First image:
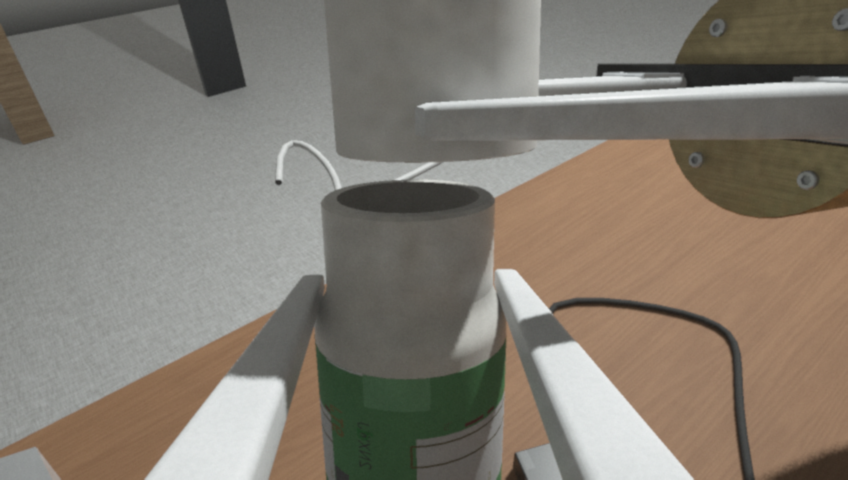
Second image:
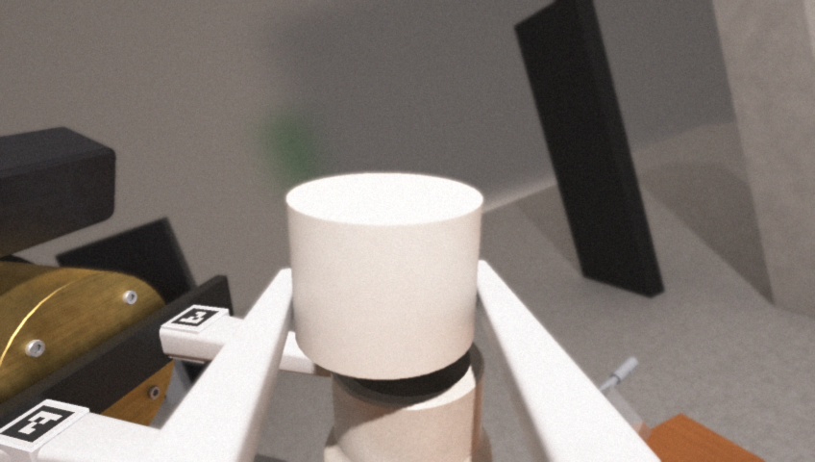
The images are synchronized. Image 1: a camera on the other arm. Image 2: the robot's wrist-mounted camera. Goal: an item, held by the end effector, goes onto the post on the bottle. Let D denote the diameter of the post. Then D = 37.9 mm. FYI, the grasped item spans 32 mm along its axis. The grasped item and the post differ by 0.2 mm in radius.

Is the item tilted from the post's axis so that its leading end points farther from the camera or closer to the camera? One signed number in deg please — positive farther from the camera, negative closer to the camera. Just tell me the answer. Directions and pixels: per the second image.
-1

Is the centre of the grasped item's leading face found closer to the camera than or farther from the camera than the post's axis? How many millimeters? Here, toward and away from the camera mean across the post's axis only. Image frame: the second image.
4.4 mm closer

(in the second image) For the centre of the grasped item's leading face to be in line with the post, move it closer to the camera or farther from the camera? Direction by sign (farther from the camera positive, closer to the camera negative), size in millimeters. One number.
4.4

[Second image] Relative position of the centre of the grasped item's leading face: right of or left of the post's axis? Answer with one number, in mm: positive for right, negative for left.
-5.3

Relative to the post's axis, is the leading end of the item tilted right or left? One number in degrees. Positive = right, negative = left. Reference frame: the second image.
-1
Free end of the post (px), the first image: (408, 195)
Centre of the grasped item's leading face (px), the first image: (436, 147)
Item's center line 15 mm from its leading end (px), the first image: (434, 72)
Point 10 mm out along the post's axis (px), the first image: (407, 149)
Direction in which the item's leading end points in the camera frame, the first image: [0.03, 0.96, 0.29]
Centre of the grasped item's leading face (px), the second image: (385, 328)
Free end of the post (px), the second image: (407, 356)
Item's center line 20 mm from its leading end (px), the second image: (385, 247)
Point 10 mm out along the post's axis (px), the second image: (407, 320)
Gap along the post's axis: 10.7 mm
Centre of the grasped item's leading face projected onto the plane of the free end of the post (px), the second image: (386, 367)
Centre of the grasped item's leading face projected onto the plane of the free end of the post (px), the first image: (436, 198)

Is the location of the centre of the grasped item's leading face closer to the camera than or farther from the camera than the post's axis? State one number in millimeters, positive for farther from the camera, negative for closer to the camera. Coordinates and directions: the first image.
-3.2

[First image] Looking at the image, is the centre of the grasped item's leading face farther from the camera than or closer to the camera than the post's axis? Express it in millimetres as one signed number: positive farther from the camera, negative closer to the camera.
-3.2

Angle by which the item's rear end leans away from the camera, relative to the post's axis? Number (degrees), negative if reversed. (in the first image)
1
